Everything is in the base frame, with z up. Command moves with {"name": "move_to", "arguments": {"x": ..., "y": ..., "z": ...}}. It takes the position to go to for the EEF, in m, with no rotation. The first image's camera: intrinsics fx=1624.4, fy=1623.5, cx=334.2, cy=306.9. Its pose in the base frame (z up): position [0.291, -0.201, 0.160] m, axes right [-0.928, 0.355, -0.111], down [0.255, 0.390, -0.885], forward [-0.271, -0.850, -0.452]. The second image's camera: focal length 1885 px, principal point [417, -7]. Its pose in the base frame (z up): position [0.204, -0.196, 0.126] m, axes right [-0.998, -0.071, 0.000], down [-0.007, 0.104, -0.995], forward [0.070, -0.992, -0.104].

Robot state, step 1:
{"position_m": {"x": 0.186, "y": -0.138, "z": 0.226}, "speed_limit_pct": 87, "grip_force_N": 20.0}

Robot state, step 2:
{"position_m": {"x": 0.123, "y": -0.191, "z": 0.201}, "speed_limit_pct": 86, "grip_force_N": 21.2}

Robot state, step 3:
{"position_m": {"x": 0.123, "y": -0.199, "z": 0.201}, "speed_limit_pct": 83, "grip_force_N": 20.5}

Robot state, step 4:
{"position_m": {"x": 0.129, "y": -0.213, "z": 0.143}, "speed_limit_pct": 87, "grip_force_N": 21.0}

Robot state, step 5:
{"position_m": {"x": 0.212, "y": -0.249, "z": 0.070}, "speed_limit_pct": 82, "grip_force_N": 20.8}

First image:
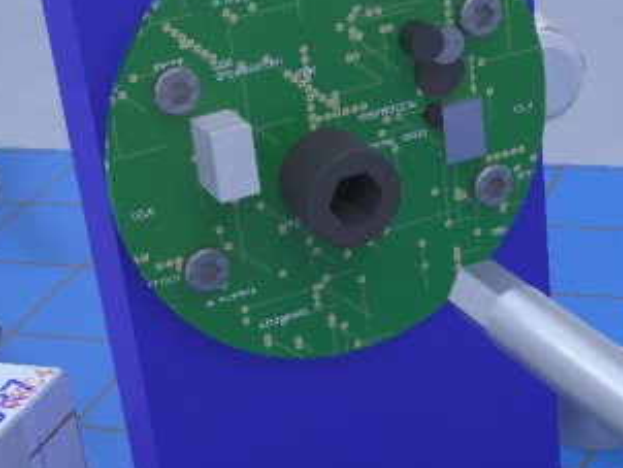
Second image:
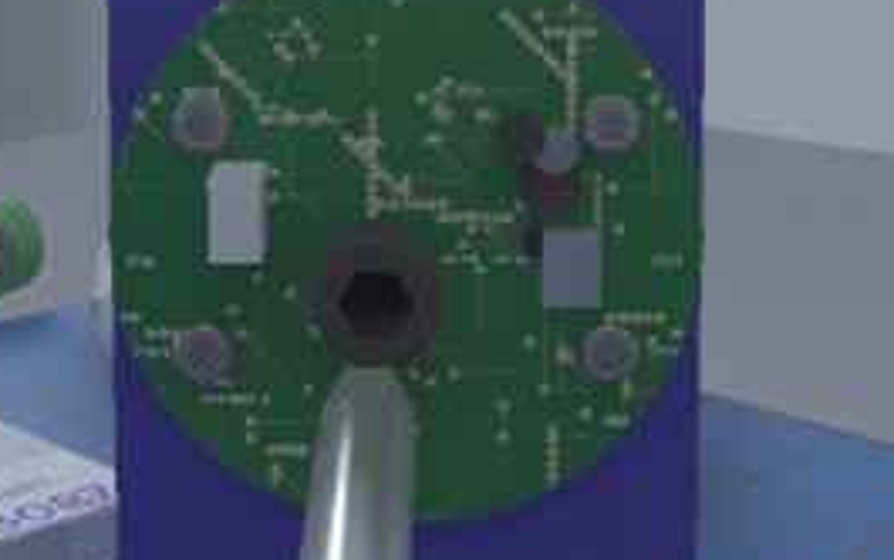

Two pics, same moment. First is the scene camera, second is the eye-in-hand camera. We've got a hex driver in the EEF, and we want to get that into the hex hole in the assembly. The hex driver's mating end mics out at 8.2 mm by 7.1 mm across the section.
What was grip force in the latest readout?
20.8 N

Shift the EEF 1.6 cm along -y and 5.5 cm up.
{"name": "move_to", "arguments": {"x": 0.212, "y": -0.265, "z": 0.125}}

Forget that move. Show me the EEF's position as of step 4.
{"x": 0.129, "y": -0.213, "z": 0.143}

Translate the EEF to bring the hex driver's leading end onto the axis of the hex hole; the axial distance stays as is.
{"name": "move_to", "arguments": {"x": 0.212, "y": -0.249, "z": 0.070}}
